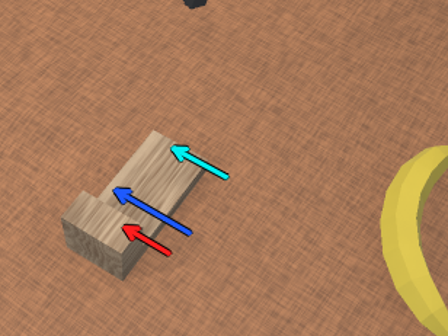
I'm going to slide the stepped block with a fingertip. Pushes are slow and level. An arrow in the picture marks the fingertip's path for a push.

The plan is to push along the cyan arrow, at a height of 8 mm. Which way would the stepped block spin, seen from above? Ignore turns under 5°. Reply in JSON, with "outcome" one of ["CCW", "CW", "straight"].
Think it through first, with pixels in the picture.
The push goes from (226, 177) to (173, 148).
In the picture, it goes mostly left.
The center of mass is at (127, 211). Projected to the push's height, it's at (127, 216).
The push's line passes above the center of mass.
Pushing left, above the center of mass, turns it counterclockwise.
Answer: {"outcome": "CCW"}
